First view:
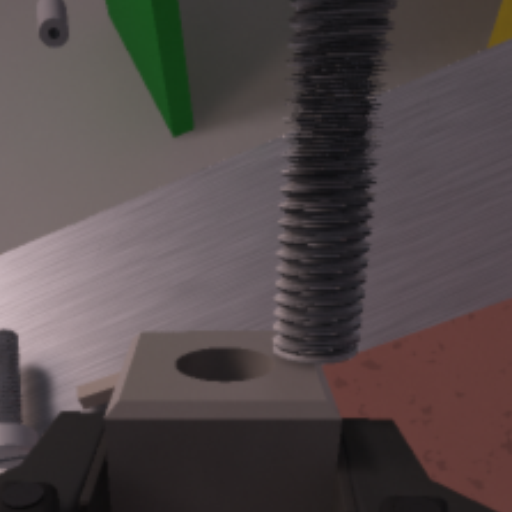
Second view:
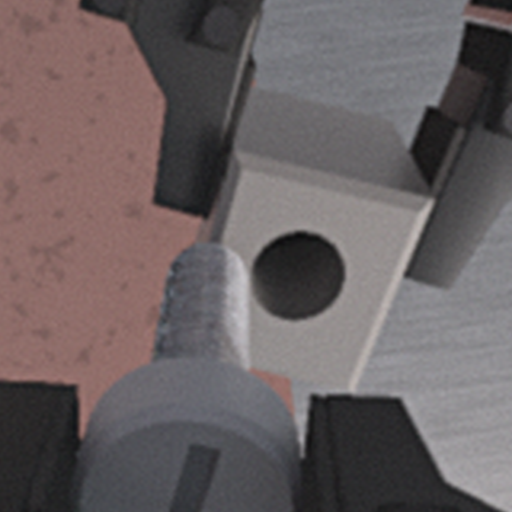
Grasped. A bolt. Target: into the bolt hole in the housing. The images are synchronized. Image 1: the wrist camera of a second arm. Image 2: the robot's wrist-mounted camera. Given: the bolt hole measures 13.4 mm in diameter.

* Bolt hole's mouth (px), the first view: (224, 363)
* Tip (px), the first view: (314, 351)
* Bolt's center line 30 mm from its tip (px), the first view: (334, 100)
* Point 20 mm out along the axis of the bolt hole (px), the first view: (227, 204)
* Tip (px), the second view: (206, 280)
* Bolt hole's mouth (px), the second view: (297, 277)
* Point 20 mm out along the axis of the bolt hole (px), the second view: (303, 335)
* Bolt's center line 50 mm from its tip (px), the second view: (188, 473)
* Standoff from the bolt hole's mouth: 0.4 mm
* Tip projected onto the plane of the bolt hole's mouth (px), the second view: (206, 279)
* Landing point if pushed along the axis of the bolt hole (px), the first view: (314, 354)
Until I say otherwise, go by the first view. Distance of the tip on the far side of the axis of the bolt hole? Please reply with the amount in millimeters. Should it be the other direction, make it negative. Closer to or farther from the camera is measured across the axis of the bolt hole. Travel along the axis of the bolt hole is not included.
4.5
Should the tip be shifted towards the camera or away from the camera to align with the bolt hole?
Towards
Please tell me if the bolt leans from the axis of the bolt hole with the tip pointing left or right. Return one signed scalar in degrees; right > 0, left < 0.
0
